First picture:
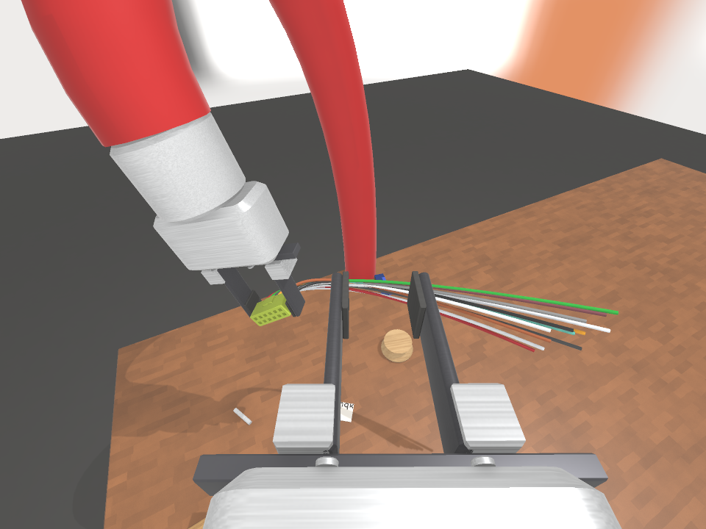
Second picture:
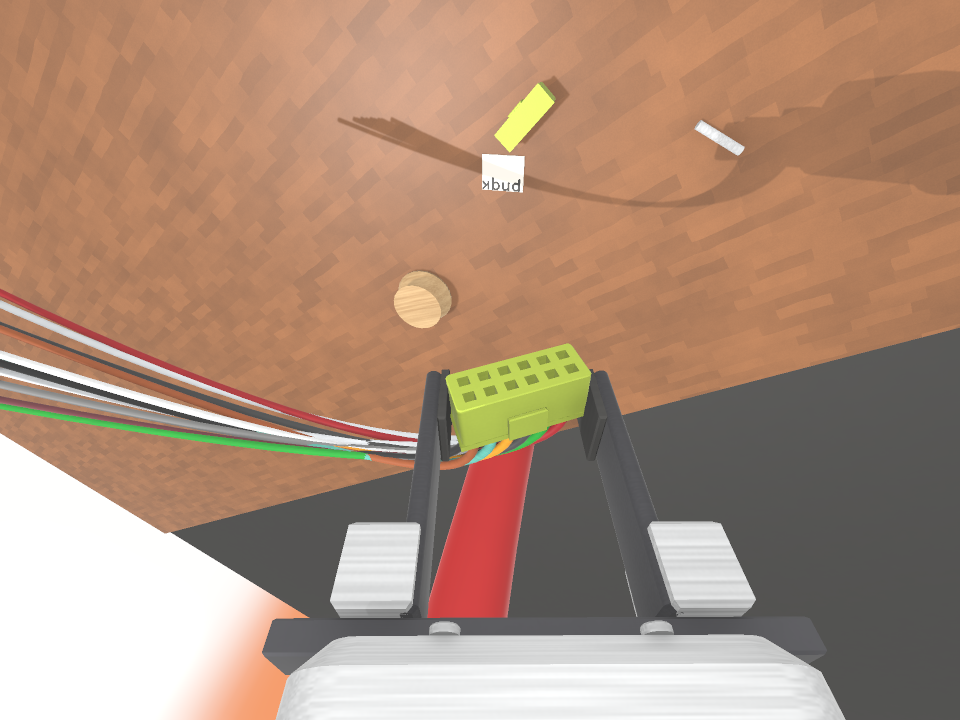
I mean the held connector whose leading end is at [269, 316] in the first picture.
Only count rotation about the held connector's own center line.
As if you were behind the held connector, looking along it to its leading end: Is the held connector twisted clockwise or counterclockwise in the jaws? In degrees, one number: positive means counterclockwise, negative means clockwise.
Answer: -17
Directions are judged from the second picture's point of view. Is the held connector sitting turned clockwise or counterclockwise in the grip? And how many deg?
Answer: 17° counterclockwise
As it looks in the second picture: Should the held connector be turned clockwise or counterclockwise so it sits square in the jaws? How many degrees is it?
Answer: 17° clockwise
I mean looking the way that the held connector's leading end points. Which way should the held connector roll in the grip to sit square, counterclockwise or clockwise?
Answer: counterclockwise
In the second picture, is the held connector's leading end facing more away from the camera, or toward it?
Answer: toward
